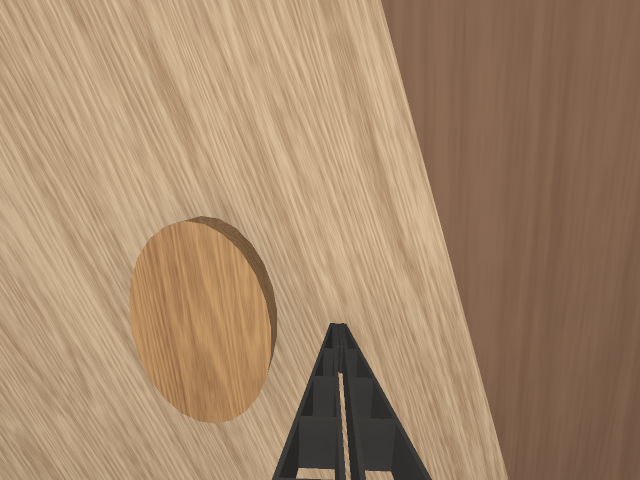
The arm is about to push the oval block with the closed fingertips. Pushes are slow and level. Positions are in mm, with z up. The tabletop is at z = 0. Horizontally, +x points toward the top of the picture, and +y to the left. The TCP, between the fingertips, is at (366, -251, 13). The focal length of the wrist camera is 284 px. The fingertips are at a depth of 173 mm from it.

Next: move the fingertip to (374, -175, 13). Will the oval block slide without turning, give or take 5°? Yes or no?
Yes
